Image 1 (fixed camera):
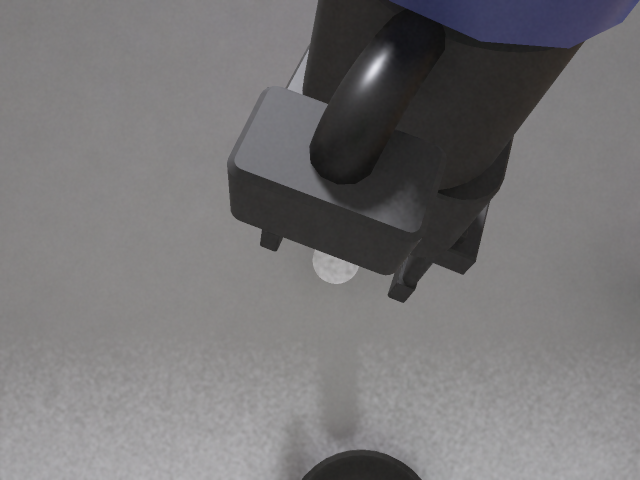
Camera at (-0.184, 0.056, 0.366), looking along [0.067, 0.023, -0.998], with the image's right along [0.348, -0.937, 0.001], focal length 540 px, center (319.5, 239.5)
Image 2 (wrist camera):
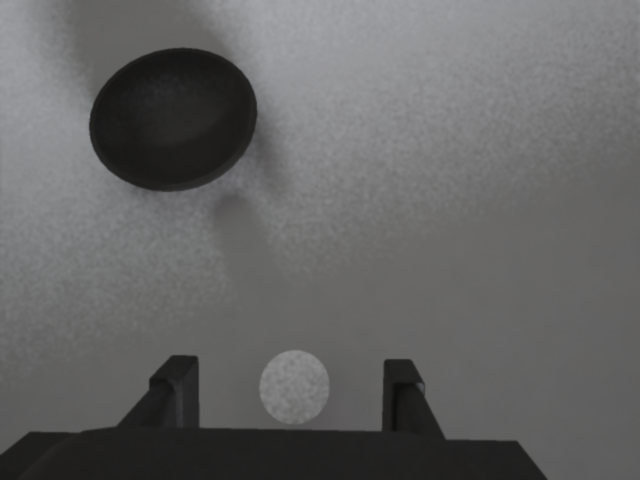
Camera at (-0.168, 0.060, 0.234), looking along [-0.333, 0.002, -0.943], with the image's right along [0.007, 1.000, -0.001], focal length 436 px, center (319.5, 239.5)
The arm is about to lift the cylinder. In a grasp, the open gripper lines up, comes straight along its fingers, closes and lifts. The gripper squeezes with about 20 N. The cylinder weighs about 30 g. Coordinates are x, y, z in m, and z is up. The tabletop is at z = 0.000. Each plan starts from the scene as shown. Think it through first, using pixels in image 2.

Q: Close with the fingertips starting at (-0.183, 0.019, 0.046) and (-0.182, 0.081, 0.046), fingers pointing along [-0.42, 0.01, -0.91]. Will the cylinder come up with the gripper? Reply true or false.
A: Open fingertips: (223, 355) and (371, 358)
Their height above the table: 0.046 m
Way in: clear.
The fingers overlap it by 0.019 m from their tips.
Width at the pads: 0.026 m
Once gripped, the pads press on it head-on.
Weight: about 30 g
Center of mass: (298, 387)
The pads can hold that.
Answer: true

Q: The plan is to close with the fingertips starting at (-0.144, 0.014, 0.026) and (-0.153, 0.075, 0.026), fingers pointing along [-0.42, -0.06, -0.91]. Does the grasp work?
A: Open fingertips: (213, 453) and (354, 429)
Their height above the table: 0.026 m
Way in: clear.
The fingers overlap it by 0.007 m from their tips.
They meet a corner or a slope.
That's too steep for friction to hold.
Answer: No

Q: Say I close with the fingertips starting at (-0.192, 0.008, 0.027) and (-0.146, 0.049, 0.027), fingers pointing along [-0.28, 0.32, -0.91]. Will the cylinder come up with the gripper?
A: Open fingertips: (208, 340) and (295, 448)
Their height above the table: 0.027 m
Way in: clear.
The fingers overlap it by 0.016 m from their tips.
They only catch its edge, so the first finger pushes it aside.
Answer: No.

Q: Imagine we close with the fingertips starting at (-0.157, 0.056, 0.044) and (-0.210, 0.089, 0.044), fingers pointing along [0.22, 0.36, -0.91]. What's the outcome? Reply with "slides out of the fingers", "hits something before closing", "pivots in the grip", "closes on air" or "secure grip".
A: Open fingertips: (310, 421) and (383, 292)
Their height above the table: 0.044 m
Way in: a finger hits the cylinder at (260, 396).
Answer: hits something before closing
